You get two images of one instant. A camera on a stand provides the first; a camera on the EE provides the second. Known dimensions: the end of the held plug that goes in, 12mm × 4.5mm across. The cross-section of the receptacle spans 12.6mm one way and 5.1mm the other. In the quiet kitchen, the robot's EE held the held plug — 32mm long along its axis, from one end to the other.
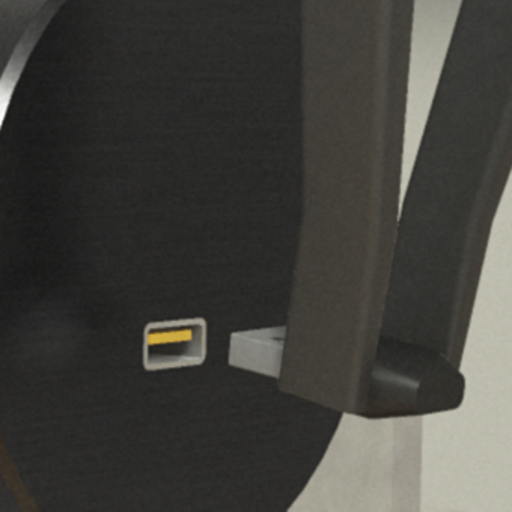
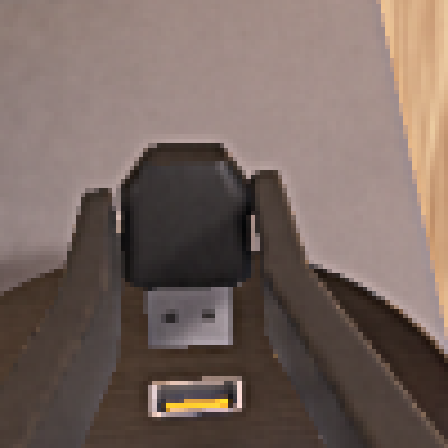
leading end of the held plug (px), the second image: (189, 336)
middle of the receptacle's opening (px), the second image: (195, 396)
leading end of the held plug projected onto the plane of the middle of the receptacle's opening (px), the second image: (196, 402)
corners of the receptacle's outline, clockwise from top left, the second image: (154, 386), (236, 381), (237, 406), (154, 412)
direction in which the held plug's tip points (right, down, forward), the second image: [-0.02, 0.81, 0.59]
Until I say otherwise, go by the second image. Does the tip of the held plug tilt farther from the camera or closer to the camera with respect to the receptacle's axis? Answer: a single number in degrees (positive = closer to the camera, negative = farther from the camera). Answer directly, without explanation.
6.3
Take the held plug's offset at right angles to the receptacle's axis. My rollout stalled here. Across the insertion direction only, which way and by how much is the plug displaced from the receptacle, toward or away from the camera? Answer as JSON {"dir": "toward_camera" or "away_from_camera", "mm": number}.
{"dir": "toward_camera", "mm": 1}
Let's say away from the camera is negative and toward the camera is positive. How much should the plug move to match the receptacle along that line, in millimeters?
-1 mm
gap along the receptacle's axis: 15 mm
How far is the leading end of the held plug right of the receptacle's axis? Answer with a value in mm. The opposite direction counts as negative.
0
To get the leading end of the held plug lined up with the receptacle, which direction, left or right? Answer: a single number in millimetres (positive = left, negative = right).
0
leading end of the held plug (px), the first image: (256, 344)
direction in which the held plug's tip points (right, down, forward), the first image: [-0.73, -0.14, 0.67]
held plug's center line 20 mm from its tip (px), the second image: (187, 225)
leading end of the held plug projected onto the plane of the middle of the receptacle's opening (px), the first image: (174, 336)
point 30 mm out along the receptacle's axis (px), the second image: (180, 255)
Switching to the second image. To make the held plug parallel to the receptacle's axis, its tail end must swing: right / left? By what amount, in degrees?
3.8 deg left
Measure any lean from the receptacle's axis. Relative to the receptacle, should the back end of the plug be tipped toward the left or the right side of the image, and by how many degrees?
Toward the left side, 3.8 degrees
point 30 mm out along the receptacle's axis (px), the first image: (349, 362)
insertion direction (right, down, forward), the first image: [-0.77, -0.03, 0.64]
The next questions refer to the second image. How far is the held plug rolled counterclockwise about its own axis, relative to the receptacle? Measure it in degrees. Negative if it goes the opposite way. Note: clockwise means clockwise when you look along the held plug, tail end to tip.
1.7
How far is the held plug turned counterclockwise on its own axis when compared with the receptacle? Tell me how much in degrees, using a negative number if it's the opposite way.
1.7
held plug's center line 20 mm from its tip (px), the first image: (370, 375)
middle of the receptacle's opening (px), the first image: (174, 343)
